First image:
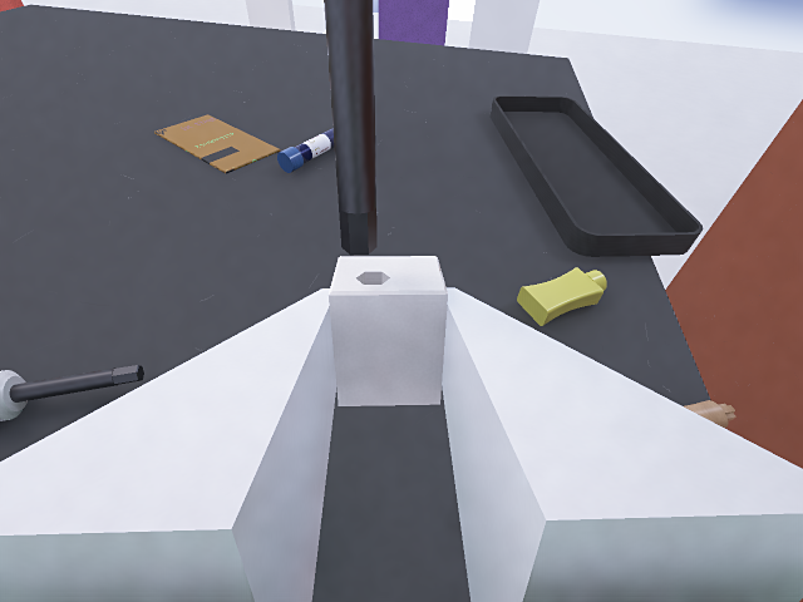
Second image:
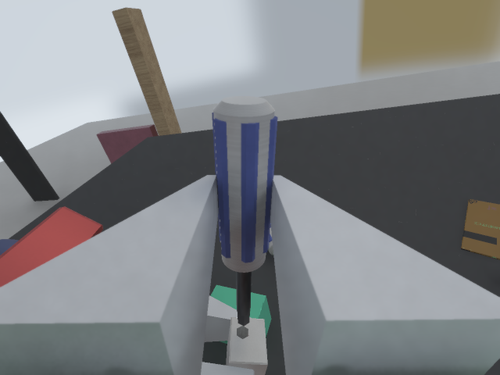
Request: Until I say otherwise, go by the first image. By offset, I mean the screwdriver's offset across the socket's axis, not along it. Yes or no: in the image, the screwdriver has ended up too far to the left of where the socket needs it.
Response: Yes
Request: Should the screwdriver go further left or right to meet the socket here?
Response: right
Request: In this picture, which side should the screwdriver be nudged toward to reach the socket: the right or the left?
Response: It should be nudged toward the right.
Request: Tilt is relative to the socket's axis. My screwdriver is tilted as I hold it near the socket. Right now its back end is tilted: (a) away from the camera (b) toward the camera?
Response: b
